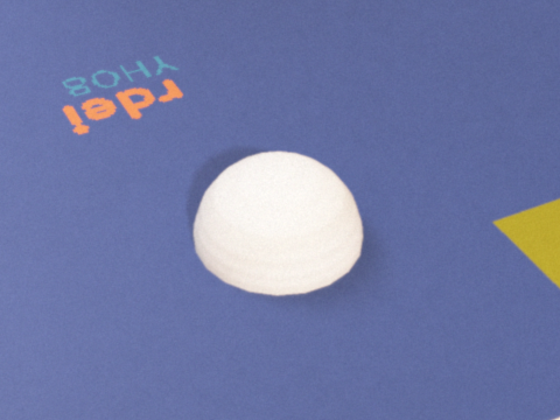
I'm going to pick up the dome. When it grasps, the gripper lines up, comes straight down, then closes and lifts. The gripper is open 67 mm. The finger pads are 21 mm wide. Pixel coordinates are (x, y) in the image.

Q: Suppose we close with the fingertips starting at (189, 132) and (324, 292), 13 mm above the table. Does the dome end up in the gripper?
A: No
